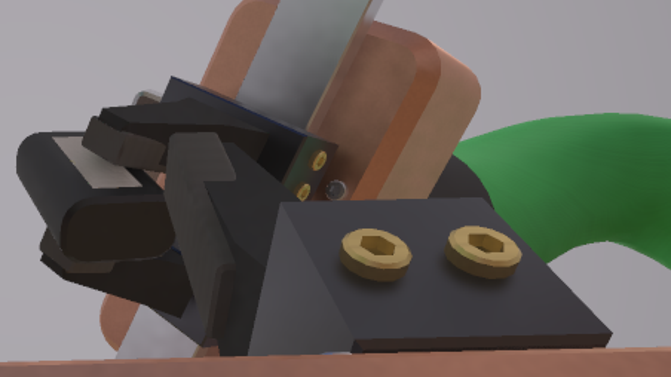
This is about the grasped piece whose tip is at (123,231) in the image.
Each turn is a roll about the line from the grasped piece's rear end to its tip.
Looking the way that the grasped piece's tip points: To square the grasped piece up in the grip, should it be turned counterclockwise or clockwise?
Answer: counterclockwise
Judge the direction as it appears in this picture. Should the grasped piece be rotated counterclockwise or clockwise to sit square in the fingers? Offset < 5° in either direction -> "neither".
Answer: clockwise
